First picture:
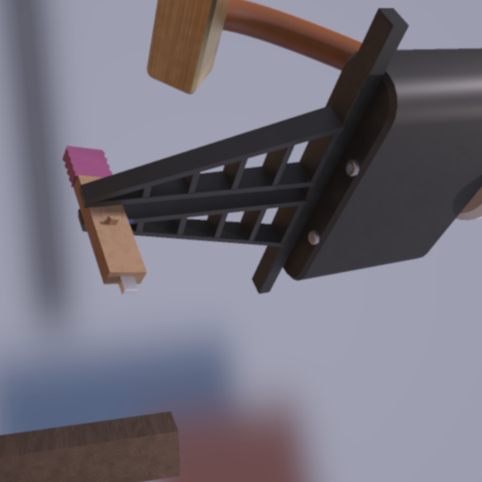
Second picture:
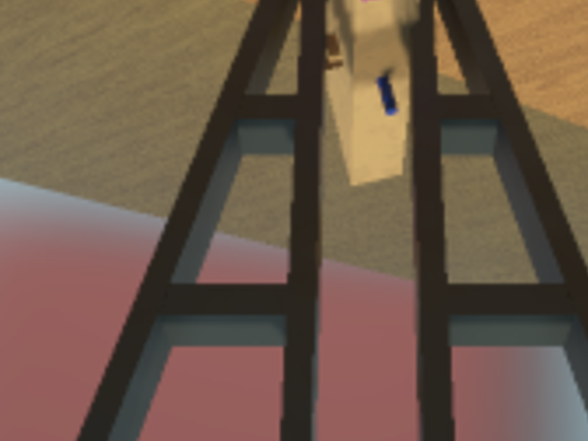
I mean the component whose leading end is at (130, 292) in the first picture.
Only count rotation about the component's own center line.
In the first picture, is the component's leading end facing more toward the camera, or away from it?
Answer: Toward
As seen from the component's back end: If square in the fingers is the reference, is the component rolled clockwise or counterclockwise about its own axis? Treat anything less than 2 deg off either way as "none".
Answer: Counterclockwise
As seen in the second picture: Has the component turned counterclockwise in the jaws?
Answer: Yes
